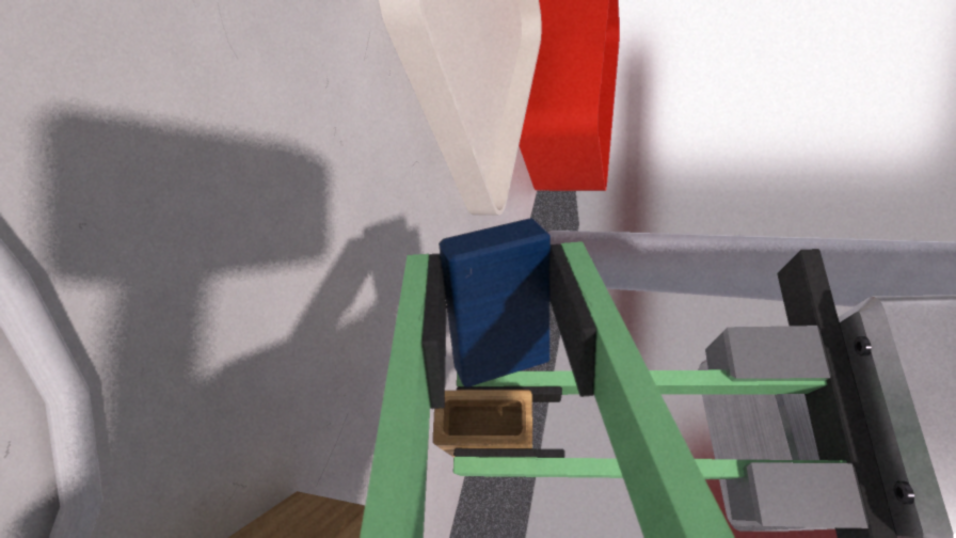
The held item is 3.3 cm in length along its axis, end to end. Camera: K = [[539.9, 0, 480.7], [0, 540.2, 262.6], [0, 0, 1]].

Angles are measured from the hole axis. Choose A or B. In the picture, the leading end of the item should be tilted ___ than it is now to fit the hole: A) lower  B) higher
B
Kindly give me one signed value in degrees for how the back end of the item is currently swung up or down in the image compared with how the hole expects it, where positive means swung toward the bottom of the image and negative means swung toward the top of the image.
-33°
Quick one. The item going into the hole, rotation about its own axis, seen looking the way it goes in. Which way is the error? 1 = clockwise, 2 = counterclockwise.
2
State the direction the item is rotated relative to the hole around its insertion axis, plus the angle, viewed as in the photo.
counterclockwise, 24°
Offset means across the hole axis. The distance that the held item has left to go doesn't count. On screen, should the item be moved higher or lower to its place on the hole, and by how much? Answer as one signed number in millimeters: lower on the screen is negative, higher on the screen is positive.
-6.8 mm
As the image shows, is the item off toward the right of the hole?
Yes
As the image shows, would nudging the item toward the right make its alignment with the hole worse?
Yes
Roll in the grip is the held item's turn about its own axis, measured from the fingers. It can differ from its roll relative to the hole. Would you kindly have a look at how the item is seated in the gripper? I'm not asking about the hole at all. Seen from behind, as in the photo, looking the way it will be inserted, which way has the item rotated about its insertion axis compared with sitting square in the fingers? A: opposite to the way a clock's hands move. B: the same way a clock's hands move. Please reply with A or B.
A
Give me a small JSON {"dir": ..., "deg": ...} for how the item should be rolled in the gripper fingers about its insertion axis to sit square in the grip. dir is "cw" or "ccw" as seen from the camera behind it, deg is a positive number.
{"dir": "cw", "deg": 17}
